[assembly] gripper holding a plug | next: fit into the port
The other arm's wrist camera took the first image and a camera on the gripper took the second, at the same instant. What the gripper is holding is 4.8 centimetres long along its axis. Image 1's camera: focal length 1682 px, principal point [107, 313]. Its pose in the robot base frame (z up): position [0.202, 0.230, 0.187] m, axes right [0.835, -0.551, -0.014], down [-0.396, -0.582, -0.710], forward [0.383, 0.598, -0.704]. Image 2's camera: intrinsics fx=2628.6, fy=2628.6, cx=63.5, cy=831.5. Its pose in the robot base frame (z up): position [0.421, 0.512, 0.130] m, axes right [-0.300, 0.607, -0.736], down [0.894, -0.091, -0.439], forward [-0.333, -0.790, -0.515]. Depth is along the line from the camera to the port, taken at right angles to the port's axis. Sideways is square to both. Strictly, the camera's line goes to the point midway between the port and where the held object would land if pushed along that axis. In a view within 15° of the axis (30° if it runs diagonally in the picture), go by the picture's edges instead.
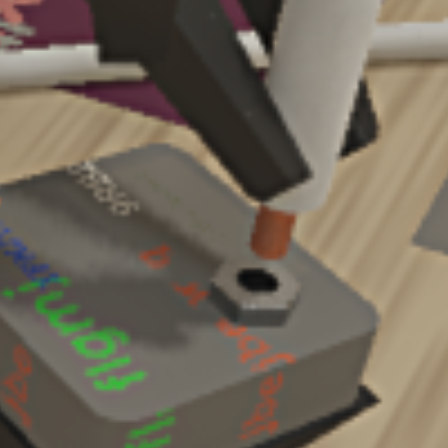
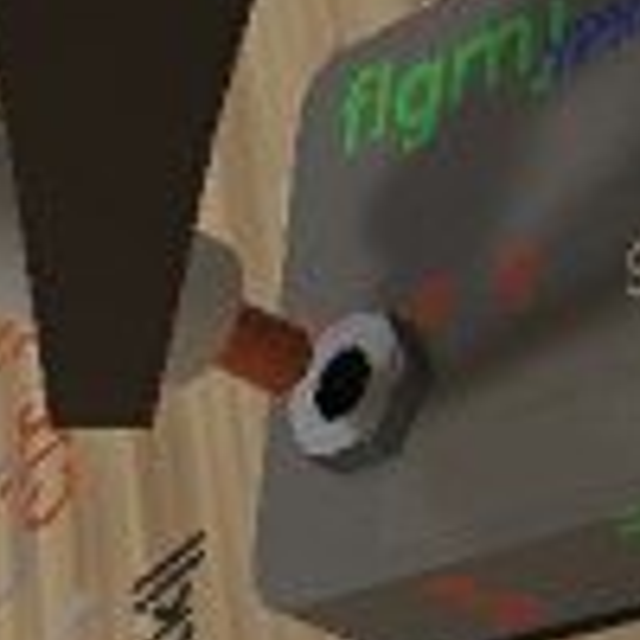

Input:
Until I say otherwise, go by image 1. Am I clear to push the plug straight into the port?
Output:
Yes. It's lined up and straight, so push it straight in.
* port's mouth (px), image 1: [257, 281]
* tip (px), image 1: [267, 252]
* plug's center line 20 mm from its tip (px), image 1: [298, 131]
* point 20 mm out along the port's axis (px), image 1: [288, 163]
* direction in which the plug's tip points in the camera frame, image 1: [-0.15, 0.78, 0.60]
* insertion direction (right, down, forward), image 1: [-0.15, 0.78, 0.60]
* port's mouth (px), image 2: [342, 383]
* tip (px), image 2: [295, 365]
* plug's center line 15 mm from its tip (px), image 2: [150, 295]
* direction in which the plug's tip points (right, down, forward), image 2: [0.78, 0.25, 0.58]
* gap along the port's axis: 5 mm
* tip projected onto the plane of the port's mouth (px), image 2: [341, 388]
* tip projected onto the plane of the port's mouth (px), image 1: [259, 280]
